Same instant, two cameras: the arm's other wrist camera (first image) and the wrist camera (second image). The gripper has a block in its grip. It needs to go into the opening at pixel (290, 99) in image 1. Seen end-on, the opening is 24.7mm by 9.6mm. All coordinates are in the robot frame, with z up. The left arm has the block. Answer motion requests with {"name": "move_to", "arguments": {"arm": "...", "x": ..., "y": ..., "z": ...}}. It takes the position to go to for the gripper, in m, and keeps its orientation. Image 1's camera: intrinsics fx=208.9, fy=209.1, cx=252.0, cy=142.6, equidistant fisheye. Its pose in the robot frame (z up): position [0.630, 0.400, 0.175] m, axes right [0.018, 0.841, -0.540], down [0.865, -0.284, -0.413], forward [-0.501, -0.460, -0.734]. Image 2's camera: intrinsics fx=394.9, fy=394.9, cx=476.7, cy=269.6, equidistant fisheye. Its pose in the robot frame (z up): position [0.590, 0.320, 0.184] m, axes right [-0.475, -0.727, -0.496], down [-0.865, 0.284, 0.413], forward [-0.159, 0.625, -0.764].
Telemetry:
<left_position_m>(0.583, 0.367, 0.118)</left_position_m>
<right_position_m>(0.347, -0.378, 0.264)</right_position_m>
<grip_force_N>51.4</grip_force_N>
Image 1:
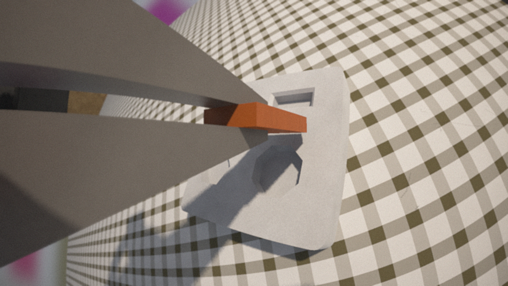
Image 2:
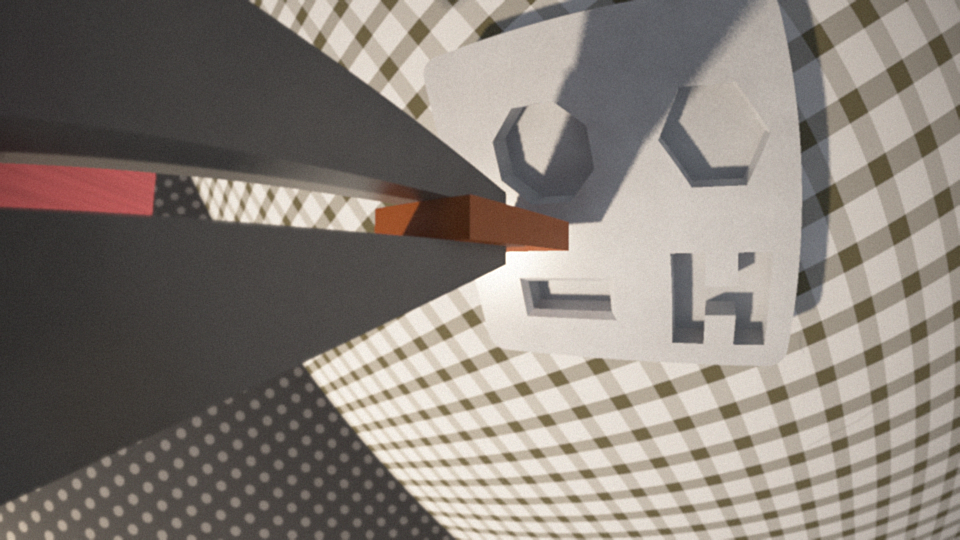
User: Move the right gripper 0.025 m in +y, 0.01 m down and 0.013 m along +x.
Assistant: {"name": "move_to", "arguments": {"arm": "right", "x": 0.360, "y": -0.353, "z": 0.254}}
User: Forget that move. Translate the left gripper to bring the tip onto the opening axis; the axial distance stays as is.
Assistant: {"name": "move_to", "arguments": {"arm": "left", "x": 0.561, "y": 0.369, "z": 0.118}}
